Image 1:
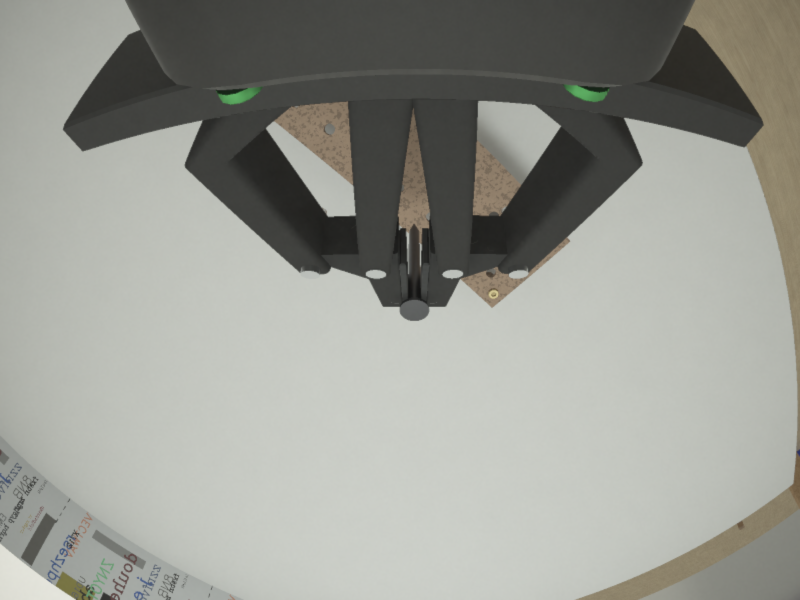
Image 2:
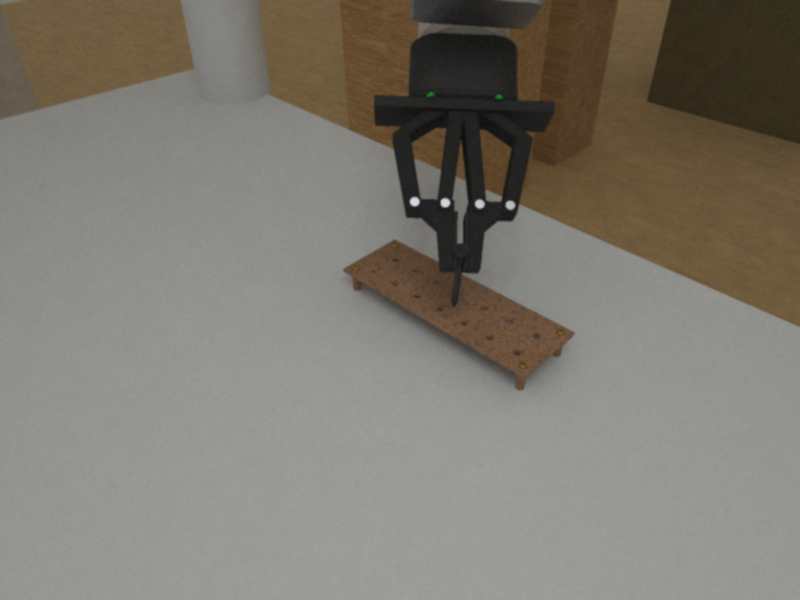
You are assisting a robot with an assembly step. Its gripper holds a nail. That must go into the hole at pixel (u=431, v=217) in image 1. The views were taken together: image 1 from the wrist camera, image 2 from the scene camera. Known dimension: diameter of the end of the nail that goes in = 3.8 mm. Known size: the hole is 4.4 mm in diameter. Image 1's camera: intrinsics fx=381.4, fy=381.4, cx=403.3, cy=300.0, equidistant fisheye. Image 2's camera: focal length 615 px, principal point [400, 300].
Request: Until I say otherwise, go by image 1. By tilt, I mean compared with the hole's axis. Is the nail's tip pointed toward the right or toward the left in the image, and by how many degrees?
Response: Toward the left, 3°
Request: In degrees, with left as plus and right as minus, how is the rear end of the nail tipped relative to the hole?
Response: -3°
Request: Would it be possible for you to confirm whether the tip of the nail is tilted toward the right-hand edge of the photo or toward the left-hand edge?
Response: It is tilted toward the left-hand edge.
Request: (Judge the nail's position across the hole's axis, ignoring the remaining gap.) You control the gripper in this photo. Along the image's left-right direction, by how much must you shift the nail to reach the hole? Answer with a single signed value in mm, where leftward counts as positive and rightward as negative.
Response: -6.4 mm
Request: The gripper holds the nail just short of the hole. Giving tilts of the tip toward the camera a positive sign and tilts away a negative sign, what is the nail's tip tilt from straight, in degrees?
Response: +13°
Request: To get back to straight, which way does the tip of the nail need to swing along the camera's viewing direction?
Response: Away from the camera
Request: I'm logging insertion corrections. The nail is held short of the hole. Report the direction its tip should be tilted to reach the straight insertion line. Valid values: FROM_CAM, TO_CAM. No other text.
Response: FROM_CAM
